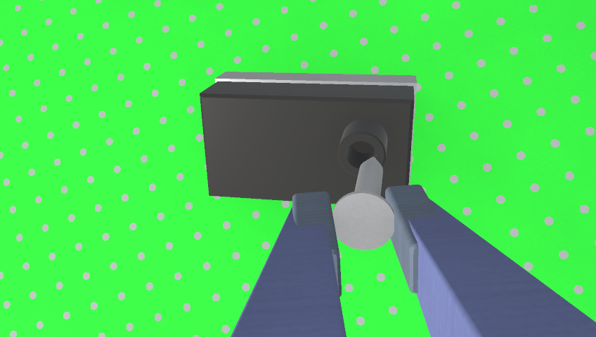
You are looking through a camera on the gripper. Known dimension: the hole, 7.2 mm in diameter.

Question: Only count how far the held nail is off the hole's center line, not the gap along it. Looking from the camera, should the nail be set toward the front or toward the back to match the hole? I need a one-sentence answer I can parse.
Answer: It should be set toward the back.
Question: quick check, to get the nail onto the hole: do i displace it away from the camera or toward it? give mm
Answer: away from the camera, 0.6 mm
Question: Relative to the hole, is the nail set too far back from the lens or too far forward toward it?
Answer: Too far forward toward the lens, 0.6 mm.
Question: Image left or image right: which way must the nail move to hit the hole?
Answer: Image left
